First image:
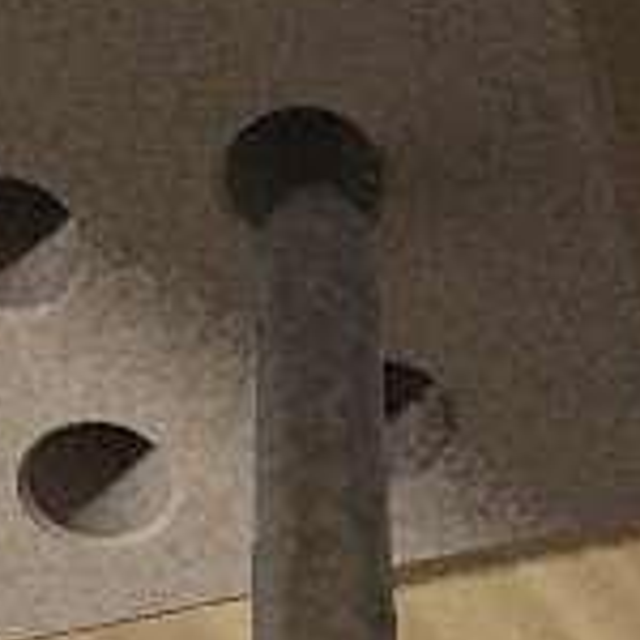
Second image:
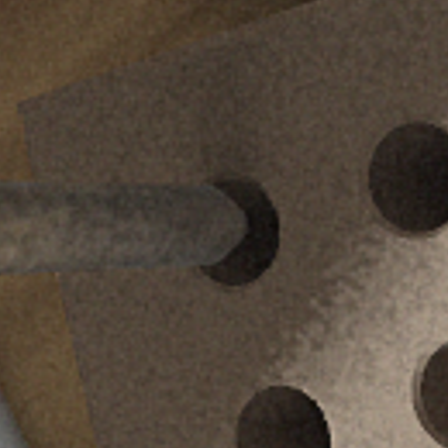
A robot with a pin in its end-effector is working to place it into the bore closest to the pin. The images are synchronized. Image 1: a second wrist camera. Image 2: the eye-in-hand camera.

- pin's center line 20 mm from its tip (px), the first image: [320, 459]
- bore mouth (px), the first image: [302, 181]
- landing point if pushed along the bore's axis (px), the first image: [315, 193]
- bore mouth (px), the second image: [229, 232]
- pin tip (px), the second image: [226, 225]
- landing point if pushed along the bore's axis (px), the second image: [237, 224]
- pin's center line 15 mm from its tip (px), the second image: [112, 226]
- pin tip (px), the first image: [315, 210]
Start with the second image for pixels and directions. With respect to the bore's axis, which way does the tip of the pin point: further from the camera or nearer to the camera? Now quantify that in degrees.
0°
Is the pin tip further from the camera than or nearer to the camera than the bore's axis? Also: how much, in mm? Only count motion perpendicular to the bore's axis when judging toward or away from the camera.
0.7 mm nearer
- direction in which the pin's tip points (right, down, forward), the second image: [0.40, 0.00, 0.92]
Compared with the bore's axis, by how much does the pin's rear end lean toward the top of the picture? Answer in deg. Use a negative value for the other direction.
+1
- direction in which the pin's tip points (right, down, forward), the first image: [-0.02, -0.61, 0.79]
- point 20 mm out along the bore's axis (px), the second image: [74, 242]
